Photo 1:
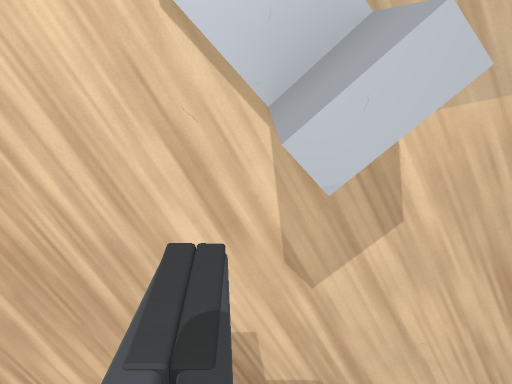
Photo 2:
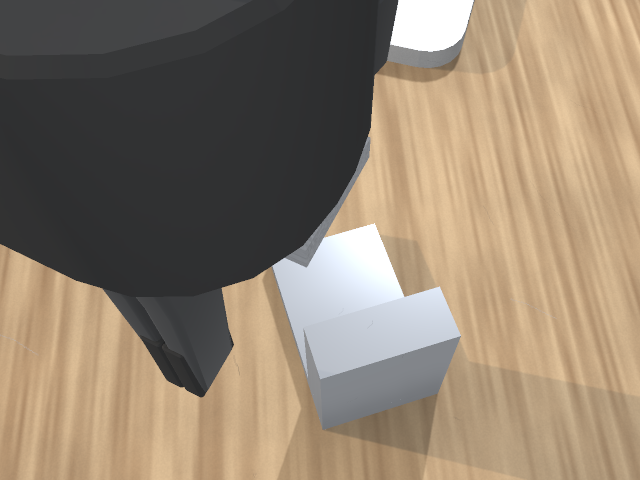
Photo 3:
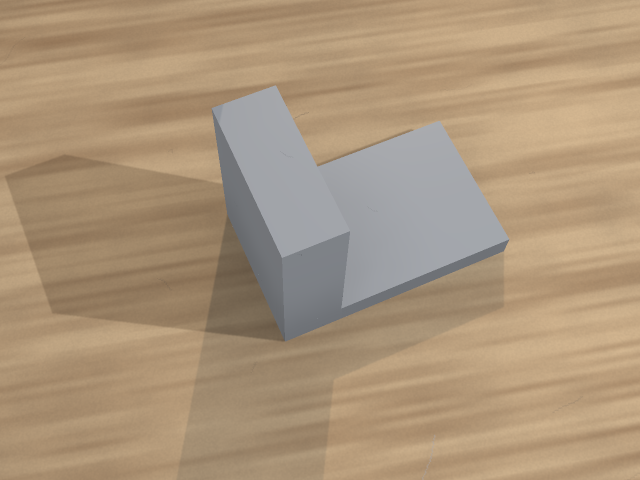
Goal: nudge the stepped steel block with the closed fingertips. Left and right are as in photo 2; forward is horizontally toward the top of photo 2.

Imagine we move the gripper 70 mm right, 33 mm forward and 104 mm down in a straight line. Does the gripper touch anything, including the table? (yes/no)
yes
